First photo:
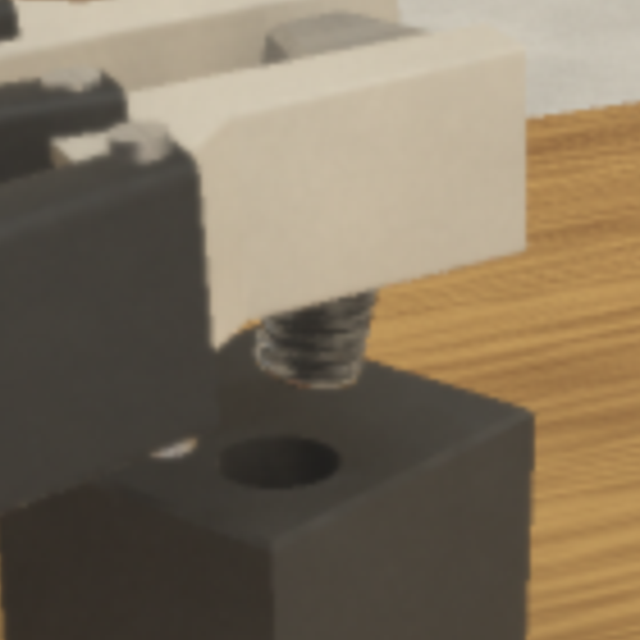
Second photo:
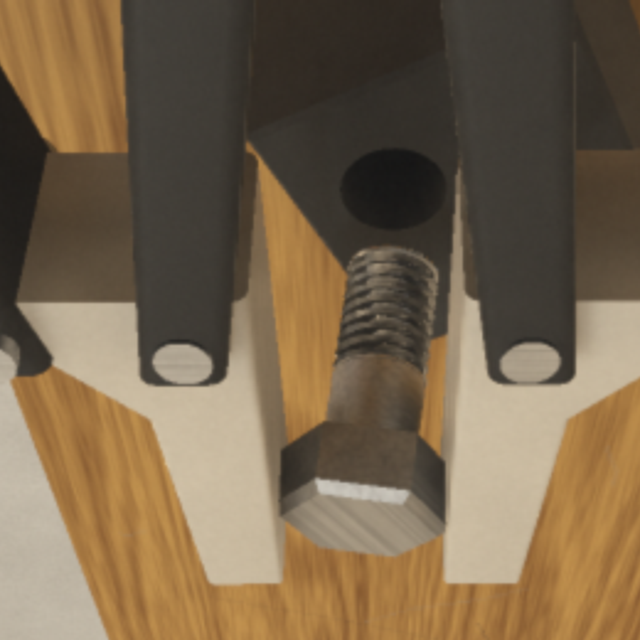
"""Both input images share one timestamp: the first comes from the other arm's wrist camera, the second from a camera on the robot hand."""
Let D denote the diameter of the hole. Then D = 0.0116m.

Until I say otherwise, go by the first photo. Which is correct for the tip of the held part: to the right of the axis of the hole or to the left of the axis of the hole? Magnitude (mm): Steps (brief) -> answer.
Tip at [306, 366], hole at [278, 461]
Gap along the axis ≈ 8.8 mm
Pushed straight in, it lands at [307, 456]
Its miss has a component of 29.2 px right
Scale that way ≈ 10.93 px/mm
Offset = 29.2 / 10.93 = 2.7 mm
=> right, 2.7 mm
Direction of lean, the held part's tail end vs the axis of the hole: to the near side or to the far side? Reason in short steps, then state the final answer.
If it were straight, the held part would be seen about 68° from end-on
It's seen about 65° from end-on
Its tail end leans 68 - 65 = 3° to the near side, so its tip points to the far side
=> near side
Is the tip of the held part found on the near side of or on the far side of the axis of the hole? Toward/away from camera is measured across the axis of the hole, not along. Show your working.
The first photo: tip at [306, 366], hole at [278, 461]
The second photo: tip at [393, 270], hole at [393, 190]
Let g be the gap along the axis, d the offset away from the first photo's camera, and s the offset to the right in the first photo
s ≈ 2.7 mm
In the first photo it looks 8.5 mm out along the axis: 0.91 g + 0.41 d = 8.5
In the second photo it looks 0.0 mm across the axis (right is positive): 0.92 d - 0.39 s = 0.0
Solving: g = 8.8 mm, d = 1.1 mm
=> far side
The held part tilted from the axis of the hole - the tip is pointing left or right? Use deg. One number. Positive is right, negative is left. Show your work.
Tip at [306, 366]
20 mm back along its center line: [350, 156]
If it were straight, that would be at [304, 149]
The difference has a component of 45.1 px right
At about 11.68 px/mm, that's 45.1 / 11.68 = 3.9 mm
Its tail end leans asin(3.9 / 20) = 11° that way, so its tip points left
=> -11
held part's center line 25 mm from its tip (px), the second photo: [365, 482]
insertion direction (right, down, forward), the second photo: [0.00, -0.87, 0.49]
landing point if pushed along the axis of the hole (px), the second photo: [393, 210]
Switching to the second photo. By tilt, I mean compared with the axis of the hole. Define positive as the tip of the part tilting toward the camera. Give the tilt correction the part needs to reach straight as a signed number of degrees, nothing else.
-9
